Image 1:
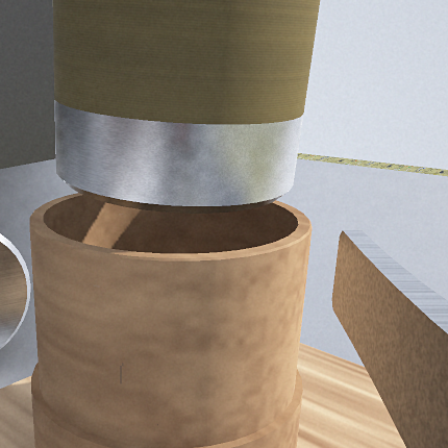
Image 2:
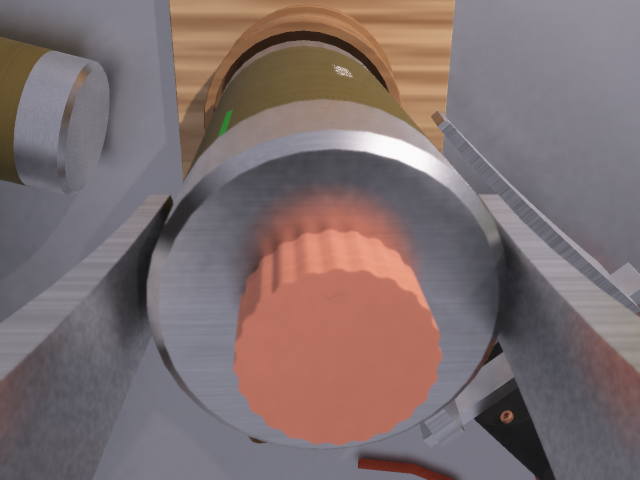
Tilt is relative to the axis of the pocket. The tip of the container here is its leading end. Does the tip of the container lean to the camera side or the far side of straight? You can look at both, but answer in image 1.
It leans to the far side, by 3°.
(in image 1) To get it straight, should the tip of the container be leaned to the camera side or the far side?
Lean it 3° to the camera side.
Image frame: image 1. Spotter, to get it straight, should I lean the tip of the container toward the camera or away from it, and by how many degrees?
Toward the camera, 3°
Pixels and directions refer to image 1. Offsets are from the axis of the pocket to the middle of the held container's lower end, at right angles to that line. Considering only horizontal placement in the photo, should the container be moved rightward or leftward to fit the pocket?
It should be moved leftward.
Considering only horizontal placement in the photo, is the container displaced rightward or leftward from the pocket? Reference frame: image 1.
It's displaced rightward.
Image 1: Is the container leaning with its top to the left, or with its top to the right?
Top to the right
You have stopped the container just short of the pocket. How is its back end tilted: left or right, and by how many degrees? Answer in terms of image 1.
Right, 2°
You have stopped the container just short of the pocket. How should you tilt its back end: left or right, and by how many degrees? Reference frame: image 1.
Left, 2°
